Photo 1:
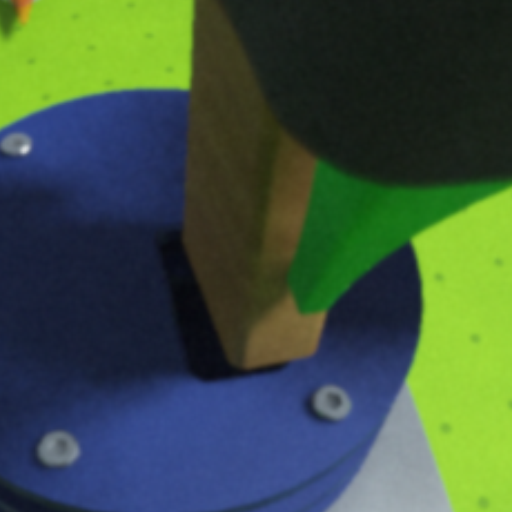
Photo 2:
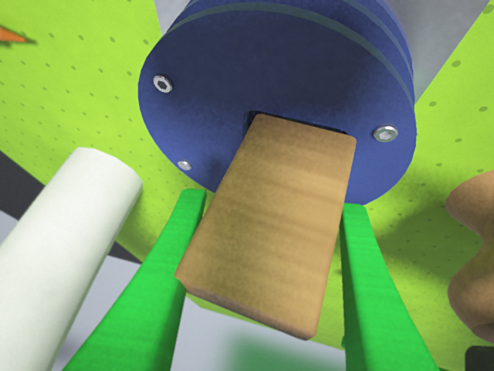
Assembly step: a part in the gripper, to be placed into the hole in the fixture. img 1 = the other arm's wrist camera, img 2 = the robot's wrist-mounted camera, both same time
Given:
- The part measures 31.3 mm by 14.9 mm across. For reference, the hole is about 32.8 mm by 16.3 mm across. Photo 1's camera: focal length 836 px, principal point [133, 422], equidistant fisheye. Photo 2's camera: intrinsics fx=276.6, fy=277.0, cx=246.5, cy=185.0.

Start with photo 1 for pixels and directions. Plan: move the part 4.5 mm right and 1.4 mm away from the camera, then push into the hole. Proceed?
No. That move goes the wrong way. Tilt the part's rear end 5° toward the camera, pivoting on its tip. Roll it 3° clockwise, as seen from its rear end. Move the part 4.5 mm left and 1.4 mm away from the camera. Then guide it straight in.
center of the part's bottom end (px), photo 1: [246, 290]
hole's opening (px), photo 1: [220, 293]
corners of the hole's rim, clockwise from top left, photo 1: [155, 229], [242, 217], [290, 365], [193, 380]
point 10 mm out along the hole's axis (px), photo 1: [223, 256]
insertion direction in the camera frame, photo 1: [0.03, 0.46, 0.89]
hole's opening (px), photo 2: [292, 139]
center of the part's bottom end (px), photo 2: [301, 142]
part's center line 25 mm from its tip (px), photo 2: [277, 206]
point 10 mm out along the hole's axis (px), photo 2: [286, 162]
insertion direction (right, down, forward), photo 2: [0.27, -0.82, 0.51]
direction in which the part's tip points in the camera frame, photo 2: [0.35, -0.78, 0.52]
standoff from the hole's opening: 3.7 mm
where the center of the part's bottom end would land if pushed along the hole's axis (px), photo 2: [303, 133]
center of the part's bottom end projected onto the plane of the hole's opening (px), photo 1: [244, 302]
